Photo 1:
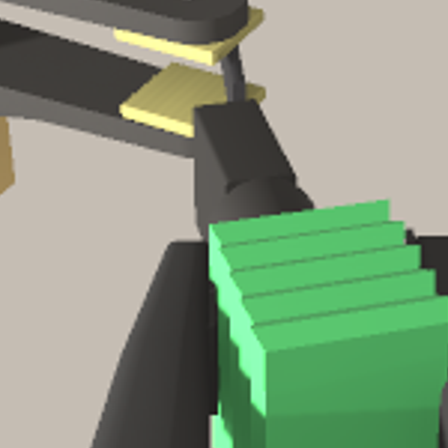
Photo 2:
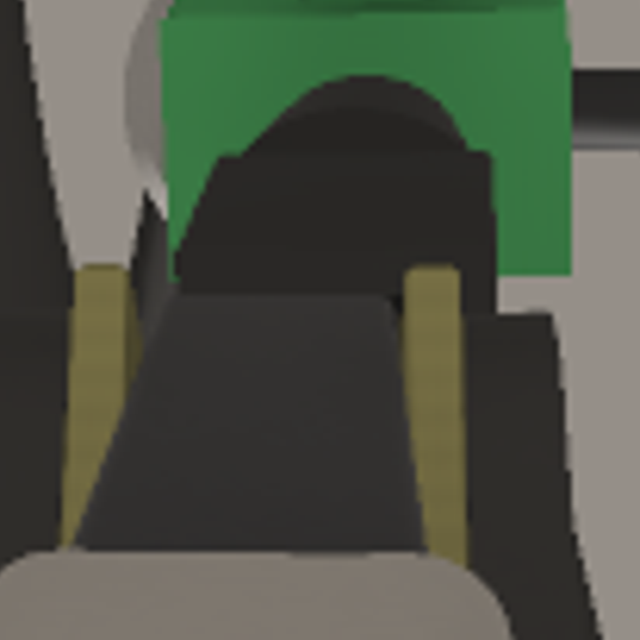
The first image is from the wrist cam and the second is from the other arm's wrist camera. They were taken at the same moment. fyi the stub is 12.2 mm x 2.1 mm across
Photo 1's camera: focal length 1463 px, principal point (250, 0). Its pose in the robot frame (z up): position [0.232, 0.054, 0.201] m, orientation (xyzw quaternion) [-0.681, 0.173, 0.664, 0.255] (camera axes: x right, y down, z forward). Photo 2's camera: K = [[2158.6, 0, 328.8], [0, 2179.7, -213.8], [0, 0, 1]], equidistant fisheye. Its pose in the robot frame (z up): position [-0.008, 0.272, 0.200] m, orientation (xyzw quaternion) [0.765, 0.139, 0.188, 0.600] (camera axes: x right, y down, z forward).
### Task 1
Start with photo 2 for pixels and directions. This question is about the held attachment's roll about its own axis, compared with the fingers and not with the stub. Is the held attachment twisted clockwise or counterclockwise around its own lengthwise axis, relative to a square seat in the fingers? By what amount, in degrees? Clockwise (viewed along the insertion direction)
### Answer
0°
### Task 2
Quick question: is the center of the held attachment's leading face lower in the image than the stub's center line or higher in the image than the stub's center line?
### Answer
Lower
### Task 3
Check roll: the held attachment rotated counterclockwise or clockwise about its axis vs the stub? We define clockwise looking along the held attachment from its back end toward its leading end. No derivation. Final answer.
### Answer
Clockwise
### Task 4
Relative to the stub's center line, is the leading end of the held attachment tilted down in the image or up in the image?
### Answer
Down
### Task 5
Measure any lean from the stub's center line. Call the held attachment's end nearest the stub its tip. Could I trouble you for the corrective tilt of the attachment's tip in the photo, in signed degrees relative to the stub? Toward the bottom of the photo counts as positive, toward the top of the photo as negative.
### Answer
-8°
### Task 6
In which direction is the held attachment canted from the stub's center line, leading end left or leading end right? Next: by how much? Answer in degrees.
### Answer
4° left
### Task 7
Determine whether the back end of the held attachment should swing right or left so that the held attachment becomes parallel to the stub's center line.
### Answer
Left
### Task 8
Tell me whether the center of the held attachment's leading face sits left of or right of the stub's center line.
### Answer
Right
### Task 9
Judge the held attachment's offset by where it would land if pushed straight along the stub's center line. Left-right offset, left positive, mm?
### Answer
-3.2 mm
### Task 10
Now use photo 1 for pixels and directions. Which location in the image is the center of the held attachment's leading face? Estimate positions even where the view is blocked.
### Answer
(225, 161)
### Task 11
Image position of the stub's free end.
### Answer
(240, 114)
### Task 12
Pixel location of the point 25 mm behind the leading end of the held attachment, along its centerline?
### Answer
(269, 259)
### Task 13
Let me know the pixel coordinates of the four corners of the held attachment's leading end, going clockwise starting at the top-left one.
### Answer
(191, 105), (256, 97), (257, 215), (194, 224)
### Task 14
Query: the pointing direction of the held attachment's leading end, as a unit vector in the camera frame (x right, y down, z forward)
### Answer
[-0.24, -0.40, 0.89]
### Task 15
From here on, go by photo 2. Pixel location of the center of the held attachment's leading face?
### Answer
(336, 319)
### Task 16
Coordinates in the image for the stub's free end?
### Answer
(276, 314)
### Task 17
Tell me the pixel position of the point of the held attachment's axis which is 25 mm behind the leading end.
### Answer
(357, 201)
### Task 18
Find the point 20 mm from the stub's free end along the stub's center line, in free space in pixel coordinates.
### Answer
(284, 247)
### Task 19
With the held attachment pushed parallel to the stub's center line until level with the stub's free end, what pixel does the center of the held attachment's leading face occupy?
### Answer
(338, 386)
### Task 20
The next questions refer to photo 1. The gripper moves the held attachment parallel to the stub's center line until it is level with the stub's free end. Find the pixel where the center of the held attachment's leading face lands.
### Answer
(214, 98)
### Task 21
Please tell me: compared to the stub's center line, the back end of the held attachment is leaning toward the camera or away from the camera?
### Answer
Toward
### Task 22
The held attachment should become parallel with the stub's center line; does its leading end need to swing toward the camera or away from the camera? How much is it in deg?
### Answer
3° toward
